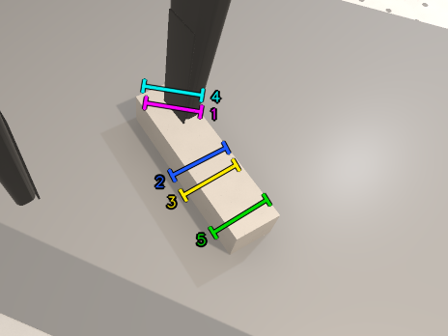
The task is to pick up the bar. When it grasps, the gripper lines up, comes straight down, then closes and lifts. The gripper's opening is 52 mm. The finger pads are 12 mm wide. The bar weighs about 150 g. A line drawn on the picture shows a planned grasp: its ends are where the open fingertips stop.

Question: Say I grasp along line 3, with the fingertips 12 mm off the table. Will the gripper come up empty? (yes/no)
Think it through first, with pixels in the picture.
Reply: Open fingertips: [183, 195] and [236, 164]
Way in: clear.
The fingers overlap it by 19 mm from their tips.
Width at the pads: 38 mm
Once gripped, the pads press on it head-on.
Weight: about 150 g
Center of mass: [200, 162], 16 mm horizontally from the middle of where it's gripped
The pads can hold that.
Answer: no
